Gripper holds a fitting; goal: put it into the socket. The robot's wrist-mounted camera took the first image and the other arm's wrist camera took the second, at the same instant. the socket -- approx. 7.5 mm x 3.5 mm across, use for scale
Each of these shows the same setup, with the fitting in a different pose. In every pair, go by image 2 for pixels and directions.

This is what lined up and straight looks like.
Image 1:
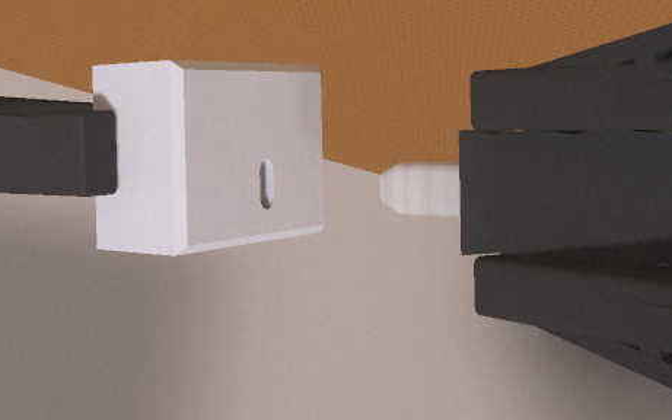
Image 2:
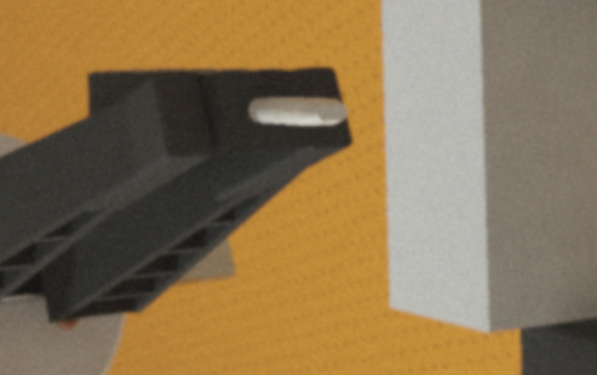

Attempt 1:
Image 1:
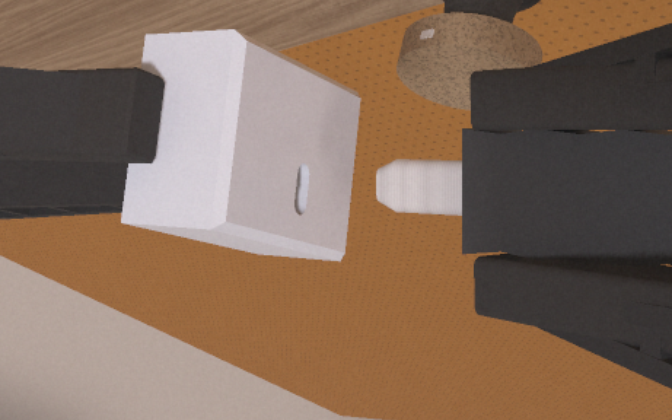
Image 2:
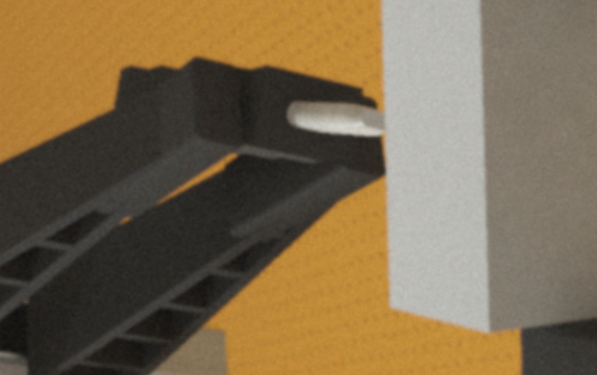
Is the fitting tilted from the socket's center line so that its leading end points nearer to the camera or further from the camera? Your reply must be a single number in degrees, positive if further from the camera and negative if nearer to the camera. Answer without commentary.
0

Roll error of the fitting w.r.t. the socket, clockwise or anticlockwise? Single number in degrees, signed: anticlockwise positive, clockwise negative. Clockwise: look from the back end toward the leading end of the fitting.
13

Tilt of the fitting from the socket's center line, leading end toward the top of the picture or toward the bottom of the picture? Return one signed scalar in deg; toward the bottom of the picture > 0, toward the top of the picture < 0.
0

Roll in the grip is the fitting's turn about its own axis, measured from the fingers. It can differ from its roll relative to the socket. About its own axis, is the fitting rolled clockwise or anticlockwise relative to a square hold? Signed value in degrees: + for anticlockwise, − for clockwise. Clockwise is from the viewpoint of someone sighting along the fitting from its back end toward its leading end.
0

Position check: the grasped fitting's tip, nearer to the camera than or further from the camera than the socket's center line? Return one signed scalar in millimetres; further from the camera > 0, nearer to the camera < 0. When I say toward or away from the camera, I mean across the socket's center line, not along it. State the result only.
1.0
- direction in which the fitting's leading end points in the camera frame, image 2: [0.41, -0.02, -0.91]
